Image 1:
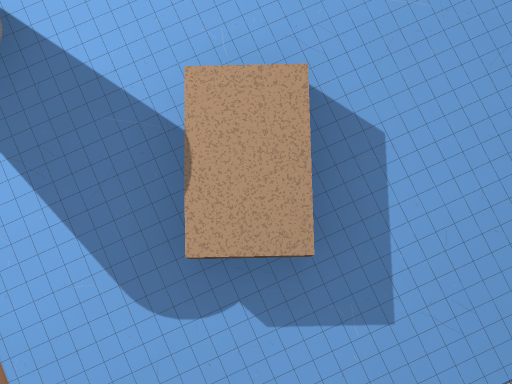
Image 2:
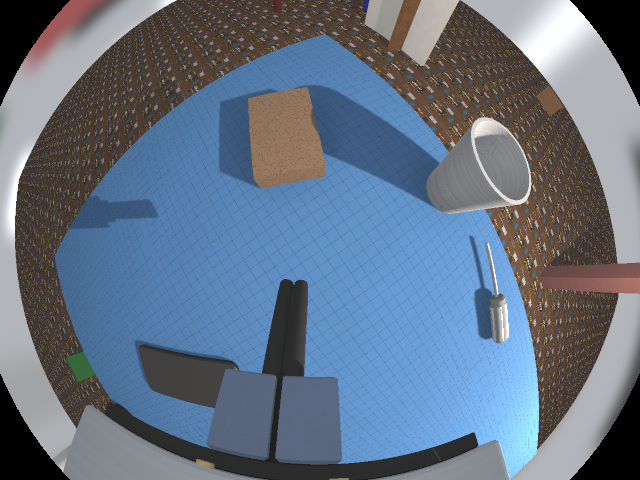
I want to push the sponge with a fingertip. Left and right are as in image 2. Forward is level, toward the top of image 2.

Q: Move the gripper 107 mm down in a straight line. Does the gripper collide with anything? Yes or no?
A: Yes
